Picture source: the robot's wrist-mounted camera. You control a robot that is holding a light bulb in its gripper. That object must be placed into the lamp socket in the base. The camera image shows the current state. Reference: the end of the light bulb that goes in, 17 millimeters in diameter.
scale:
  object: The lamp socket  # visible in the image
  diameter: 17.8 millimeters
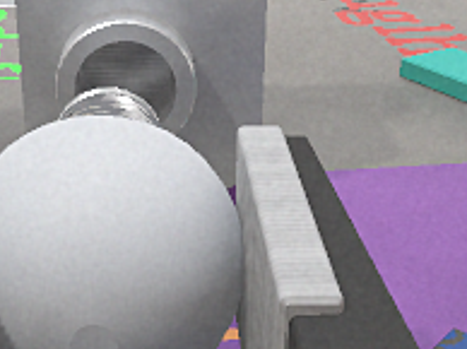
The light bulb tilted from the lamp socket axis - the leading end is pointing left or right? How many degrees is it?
Left, 0.4°

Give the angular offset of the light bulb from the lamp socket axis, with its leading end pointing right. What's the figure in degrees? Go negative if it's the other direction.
-0.4
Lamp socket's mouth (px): (125, 90)
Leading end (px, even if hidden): (108, 136)
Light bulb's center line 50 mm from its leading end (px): (95, 321)
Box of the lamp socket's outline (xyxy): [74, 41, 176, 137]
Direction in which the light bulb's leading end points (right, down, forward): [-0.02, -0.43, 0.90]
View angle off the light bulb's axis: 22.7°
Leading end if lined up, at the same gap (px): (123, 135)
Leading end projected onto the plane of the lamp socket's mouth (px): (113, 91)
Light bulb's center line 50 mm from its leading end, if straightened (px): (92, 321)
